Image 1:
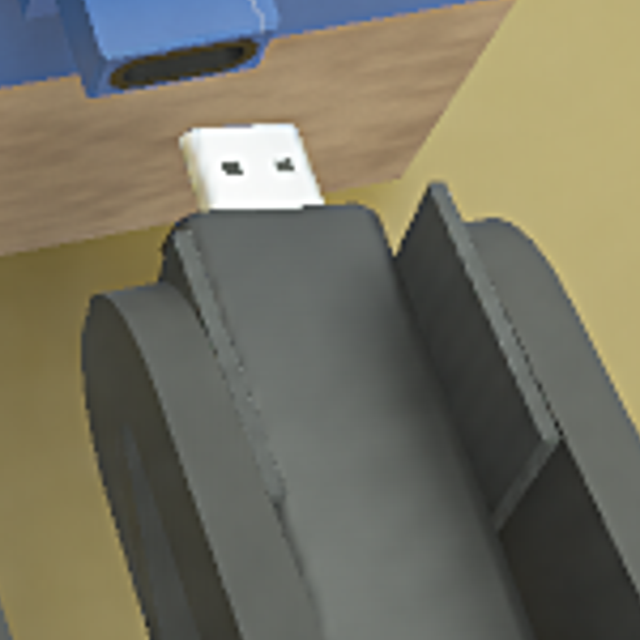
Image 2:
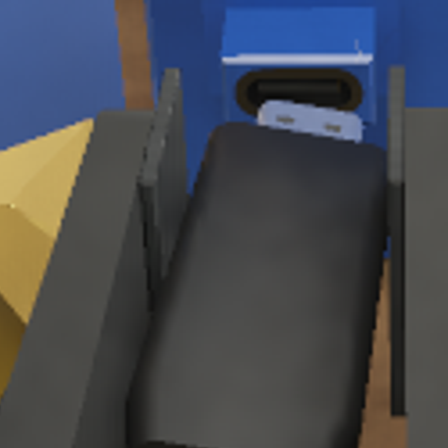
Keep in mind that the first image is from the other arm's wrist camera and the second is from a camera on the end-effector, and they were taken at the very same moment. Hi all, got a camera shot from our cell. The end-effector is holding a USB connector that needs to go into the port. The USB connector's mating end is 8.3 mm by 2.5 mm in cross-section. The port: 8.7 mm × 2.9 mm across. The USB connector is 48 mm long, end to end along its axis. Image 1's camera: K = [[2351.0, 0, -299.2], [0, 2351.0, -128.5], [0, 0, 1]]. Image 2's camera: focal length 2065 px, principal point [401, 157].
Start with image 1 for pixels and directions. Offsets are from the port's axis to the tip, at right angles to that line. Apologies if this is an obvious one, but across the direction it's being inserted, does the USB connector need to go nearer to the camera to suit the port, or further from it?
further
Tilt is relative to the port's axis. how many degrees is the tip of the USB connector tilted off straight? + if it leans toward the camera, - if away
-8°
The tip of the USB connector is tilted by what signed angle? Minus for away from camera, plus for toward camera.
-8°
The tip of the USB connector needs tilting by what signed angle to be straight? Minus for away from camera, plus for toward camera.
+8°
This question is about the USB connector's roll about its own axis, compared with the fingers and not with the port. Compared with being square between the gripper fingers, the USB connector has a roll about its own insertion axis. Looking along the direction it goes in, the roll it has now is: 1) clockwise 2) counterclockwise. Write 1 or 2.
1
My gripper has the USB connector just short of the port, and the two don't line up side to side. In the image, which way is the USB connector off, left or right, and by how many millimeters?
Right, 2 mm
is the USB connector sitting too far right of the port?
yes
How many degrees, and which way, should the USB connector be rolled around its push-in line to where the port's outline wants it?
9° counterclockwise.
